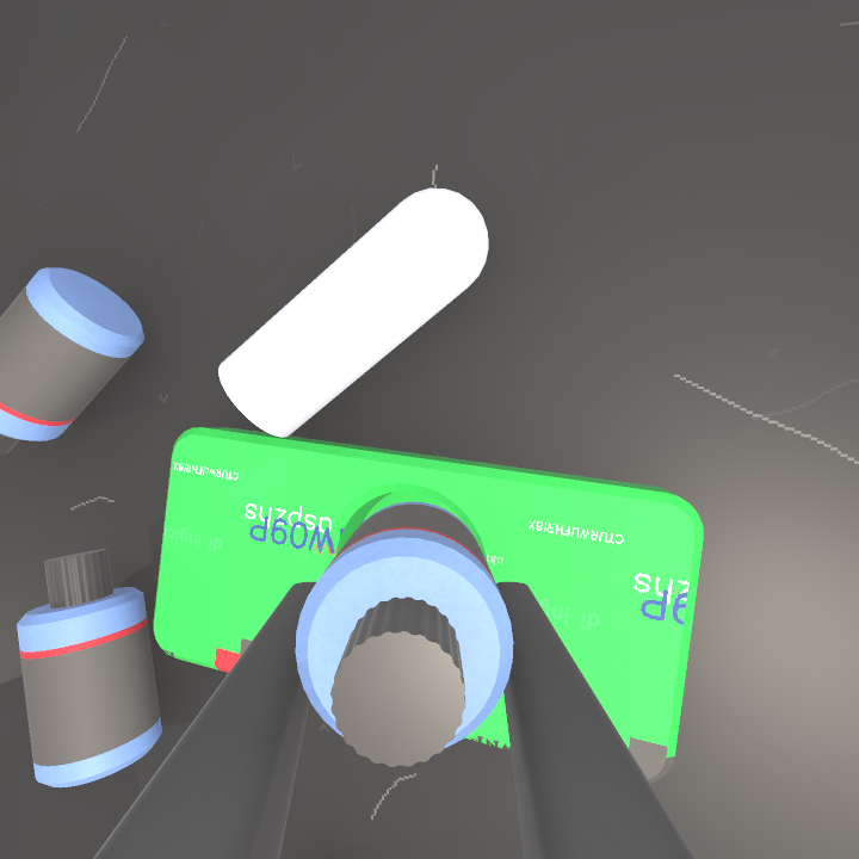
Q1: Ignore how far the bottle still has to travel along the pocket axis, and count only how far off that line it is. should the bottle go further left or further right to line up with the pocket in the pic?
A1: further left
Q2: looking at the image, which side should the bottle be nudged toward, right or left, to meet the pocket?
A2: left
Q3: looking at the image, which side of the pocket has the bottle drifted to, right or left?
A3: right
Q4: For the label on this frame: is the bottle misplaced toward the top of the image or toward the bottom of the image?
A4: Top
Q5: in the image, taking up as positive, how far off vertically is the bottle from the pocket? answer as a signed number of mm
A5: +2 mm
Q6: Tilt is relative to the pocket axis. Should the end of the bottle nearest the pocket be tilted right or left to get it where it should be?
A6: right
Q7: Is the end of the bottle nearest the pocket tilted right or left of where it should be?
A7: left
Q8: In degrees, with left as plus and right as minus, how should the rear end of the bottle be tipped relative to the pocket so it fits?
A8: +15.3°
